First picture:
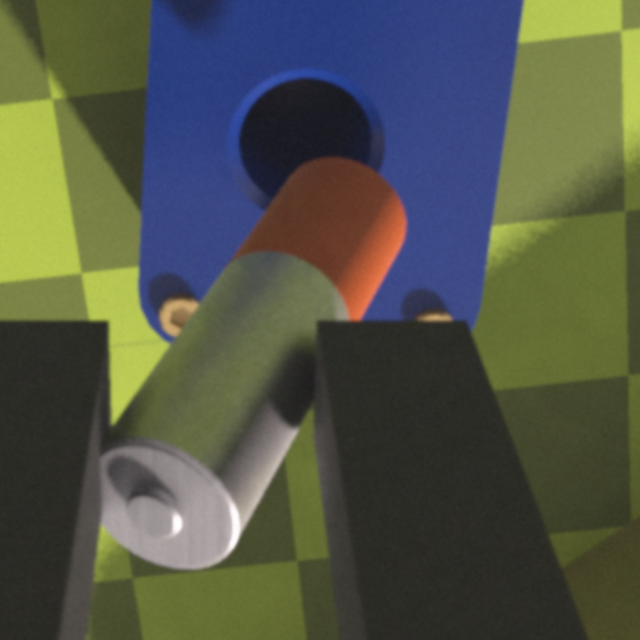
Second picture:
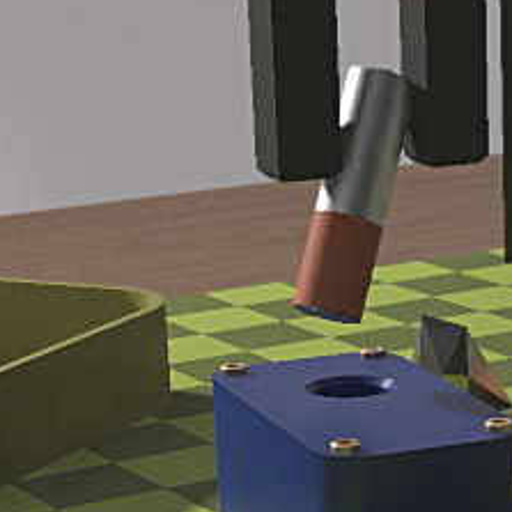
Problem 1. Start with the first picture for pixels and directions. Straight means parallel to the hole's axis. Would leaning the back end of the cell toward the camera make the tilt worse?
No
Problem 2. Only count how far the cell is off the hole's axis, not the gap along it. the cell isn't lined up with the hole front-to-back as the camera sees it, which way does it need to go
forward, toward the camera
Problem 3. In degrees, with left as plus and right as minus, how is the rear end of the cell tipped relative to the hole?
+25°
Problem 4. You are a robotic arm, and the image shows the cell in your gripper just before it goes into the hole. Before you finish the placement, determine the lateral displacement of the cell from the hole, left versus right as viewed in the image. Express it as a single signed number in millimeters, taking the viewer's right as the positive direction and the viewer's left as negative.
+3 mm
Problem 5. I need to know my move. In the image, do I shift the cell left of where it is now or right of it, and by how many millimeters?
Left of it, 3 mm
